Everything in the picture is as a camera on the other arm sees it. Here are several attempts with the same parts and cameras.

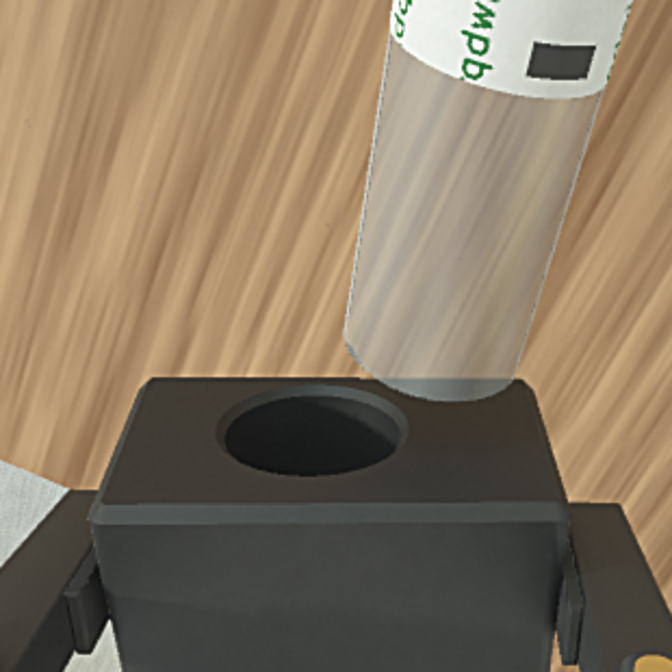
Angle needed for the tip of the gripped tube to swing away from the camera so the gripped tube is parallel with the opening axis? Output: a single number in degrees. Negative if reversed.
-11
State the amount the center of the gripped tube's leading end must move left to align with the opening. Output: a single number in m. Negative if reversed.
+0.0155
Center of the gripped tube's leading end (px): (430, 351)

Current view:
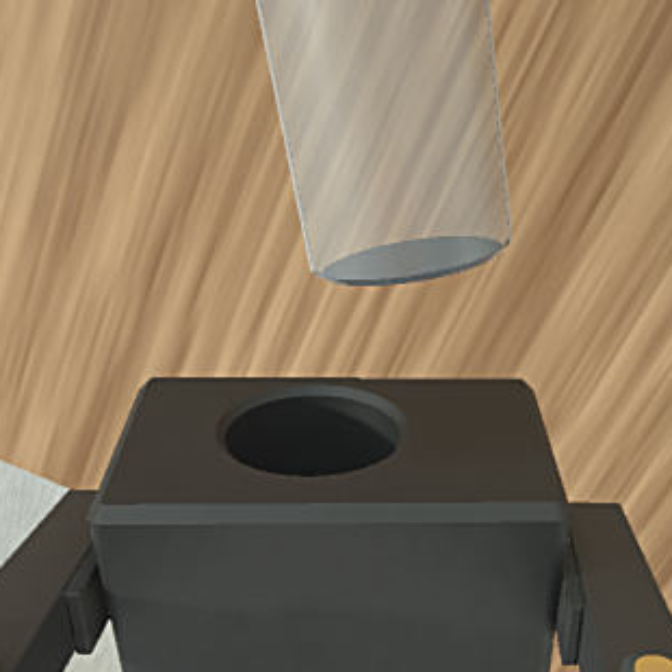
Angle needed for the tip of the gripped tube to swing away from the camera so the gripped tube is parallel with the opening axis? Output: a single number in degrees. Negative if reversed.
+6
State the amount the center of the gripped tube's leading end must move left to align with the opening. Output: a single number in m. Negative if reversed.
+0.0124
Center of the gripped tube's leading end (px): (412, 259)

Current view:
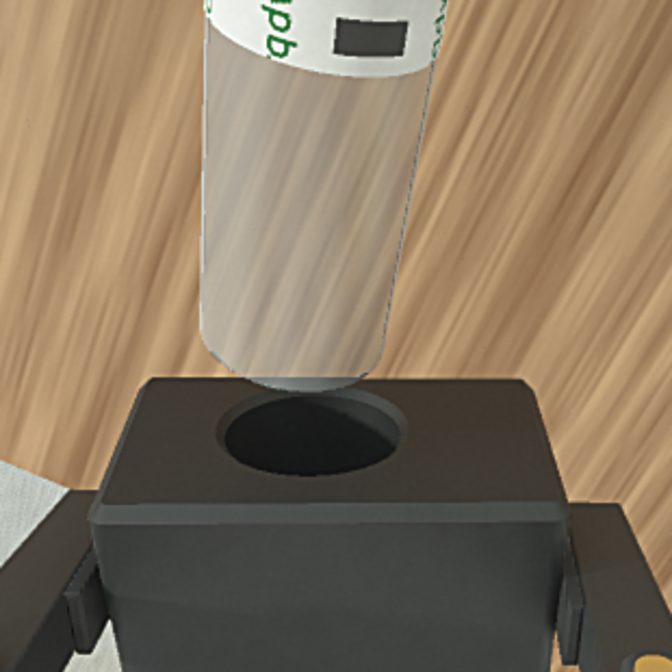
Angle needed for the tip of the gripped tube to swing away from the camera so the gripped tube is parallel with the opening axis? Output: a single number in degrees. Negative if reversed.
-13
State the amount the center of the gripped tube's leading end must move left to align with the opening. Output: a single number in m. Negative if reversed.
-0.0019
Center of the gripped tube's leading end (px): (292, 339)

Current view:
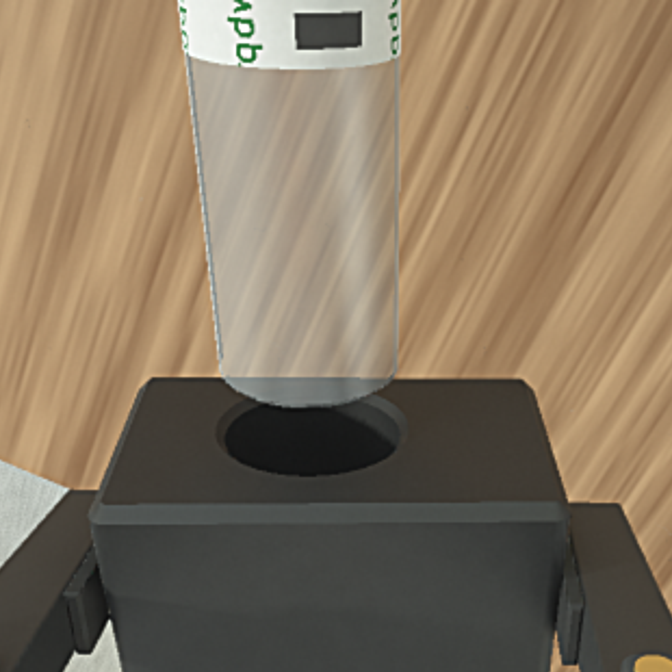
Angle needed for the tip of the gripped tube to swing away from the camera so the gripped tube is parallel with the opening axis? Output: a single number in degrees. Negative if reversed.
0
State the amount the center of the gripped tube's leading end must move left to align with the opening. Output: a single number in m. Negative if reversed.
0.0000
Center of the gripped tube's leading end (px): (310, 371)

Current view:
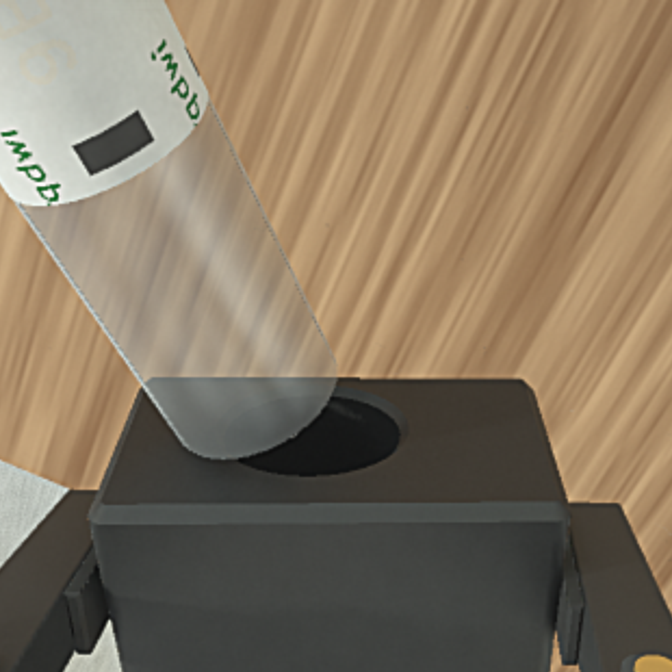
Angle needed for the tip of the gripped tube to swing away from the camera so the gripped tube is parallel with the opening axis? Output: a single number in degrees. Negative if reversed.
-13
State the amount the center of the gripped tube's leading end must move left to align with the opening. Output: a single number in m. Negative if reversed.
-0.0068
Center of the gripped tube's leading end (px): (258, 399)

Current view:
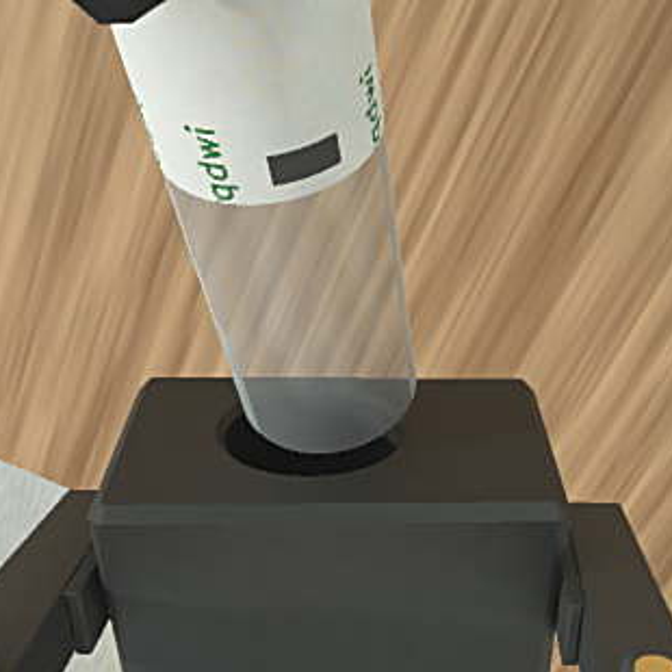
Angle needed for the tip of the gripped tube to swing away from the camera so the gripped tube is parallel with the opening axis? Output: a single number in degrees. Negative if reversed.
-20
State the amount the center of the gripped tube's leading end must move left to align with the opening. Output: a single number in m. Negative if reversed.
+0.0025
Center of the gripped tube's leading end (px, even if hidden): (330, 390)

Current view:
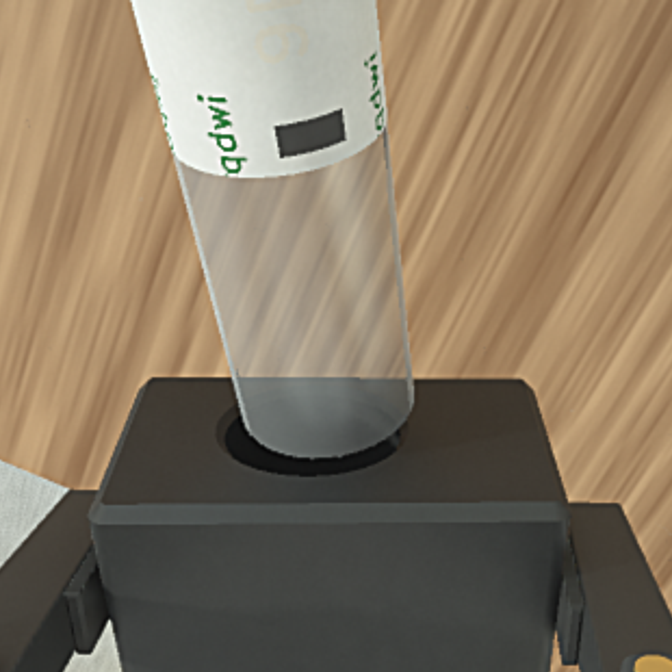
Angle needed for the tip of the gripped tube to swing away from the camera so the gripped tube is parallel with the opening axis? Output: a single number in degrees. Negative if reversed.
-11
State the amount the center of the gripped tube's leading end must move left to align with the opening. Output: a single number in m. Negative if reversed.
+0.0023
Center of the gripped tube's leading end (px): (329, 406)
